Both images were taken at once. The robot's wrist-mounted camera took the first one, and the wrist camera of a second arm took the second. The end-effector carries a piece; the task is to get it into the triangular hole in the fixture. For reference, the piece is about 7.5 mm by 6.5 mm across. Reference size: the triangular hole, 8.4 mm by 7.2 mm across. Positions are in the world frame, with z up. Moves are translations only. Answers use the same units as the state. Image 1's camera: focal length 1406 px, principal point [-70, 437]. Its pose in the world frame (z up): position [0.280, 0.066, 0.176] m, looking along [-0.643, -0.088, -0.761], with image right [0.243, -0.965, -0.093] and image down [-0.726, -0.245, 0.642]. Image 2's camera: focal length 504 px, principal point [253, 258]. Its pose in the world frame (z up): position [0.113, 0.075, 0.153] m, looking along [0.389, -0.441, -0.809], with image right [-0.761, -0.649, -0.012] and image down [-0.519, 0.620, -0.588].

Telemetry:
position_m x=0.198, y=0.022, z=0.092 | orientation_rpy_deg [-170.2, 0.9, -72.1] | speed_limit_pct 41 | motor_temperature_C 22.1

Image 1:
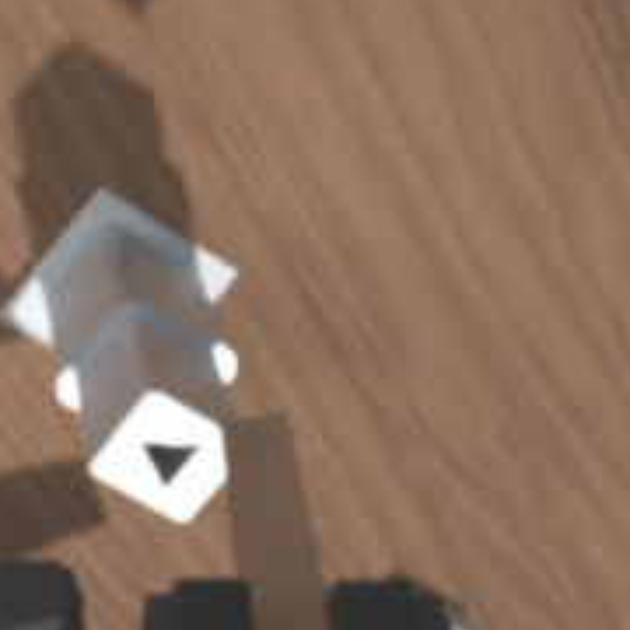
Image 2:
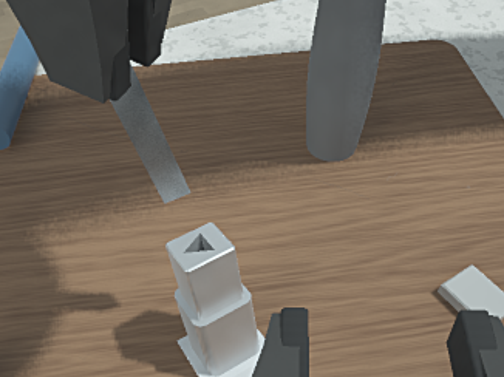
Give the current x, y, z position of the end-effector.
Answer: x=0.198, y=0.022, z=0.092
